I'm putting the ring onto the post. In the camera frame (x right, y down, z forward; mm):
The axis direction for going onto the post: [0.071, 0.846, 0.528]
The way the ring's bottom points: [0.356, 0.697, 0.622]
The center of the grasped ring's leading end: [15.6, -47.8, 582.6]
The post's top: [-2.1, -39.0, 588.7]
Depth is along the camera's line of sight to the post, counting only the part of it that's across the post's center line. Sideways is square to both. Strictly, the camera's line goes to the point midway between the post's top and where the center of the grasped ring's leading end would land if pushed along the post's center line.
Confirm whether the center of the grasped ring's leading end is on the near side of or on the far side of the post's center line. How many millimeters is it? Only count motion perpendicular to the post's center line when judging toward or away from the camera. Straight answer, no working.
1 mm to the near side

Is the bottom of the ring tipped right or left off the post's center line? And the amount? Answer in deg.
17 degrees right

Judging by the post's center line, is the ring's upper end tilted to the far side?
no

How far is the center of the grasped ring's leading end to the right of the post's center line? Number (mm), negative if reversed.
18
